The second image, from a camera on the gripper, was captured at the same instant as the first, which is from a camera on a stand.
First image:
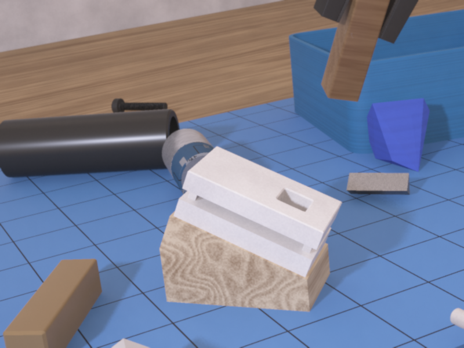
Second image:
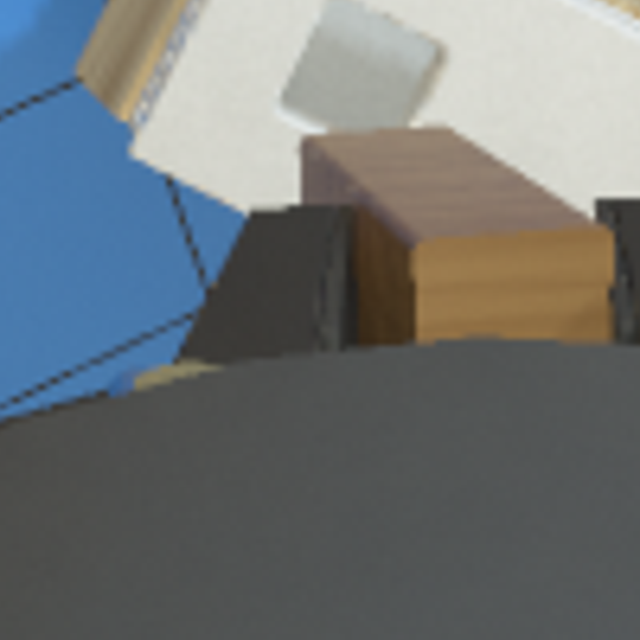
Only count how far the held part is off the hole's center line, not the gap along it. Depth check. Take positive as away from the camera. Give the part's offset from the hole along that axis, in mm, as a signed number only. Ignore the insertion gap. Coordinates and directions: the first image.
+1.6
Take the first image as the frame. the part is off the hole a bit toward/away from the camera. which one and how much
away, 1.6 mm
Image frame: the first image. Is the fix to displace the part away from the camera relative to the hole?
No
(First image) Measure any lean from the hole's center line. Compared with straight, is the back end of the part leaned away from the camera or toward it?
Toward the camera
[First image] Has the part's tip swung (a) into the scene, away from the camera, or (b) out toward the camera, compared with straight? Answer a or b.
a
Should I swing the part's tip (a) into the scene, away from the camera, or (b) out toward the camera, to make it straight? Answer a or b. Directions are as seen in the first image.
b
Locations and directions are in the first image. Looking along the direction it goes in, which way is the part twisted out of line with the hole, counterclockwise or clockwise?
It's twisted 29° counterclockwise out of line.
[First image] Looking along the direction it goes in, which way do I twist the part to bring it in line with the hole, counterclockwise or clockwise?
Twist it 29° clockwise.
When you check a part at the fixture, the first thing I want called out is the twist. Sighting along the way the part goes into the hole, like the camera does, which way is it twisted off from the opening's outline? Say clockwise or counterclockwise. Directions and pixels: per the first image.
counterclockwise
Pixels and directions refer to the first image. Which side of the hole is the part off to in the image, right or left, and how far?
Right, 0.9 mm
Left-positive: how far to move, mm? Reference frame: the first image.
0.9 mm
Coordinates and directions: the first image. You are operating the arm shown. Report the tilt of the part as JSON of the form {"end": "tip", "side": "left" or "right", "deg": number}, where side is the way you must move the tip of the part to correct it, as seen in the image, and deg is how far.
{"end": "tip", "side": "left", "deg": 4}
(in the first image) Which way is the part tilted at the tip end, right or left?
Right
